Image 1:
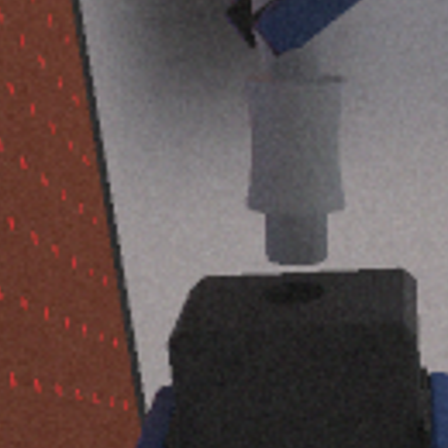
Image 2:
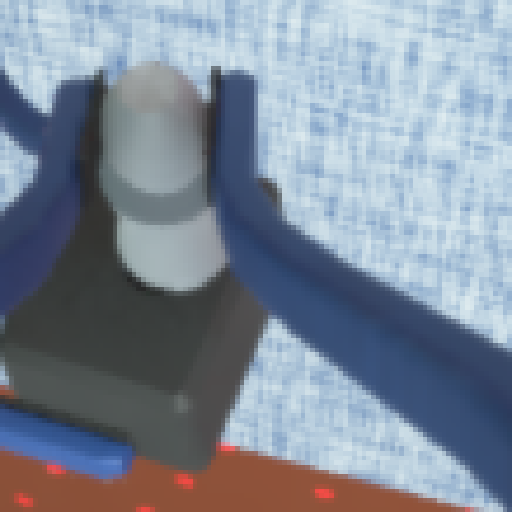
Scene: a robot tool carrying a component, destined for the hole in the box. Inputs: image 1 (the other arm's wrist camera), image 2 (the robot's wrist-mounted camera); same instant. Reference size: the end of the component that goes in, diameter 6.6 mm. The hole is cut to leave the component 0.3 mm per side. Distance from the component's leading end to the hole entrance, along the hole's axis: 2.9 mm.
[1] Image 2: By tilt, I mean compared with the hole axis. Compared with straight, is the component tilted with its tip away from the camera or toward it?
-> It's tilted with its tip away from the camera.
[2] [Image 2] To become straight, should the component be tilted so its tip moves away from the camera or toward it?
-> It should be tilted so its tip moves toward the camera.
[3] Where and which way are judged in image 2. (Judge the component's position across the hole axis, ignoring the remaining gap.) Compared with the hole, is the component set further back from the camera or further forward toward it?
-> Further forward
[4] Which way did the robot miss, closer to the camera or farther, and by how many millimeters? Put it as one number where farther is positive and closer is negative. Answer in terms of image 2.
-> -2.2 mm
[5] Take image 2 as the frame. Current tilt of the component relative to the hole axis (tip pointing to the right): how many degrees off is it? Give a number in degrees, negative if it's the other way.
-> -1
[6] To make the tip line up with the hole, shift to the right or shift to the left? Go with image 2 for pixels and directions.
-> left
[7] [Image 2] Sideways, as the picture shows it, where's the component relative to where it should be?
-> Too far right
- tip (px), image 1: (296, 258)
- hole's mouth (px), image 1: (291, 292)
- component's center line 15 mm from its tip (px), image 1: (295, 119)
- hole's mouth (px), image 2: (159, 258)
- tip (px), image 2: (182, 258)
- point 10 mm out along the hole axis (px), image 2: (145, 206)
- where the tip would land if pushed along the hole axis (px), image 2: (186, 272)
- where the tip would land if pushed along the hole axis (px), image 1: (298, 283)
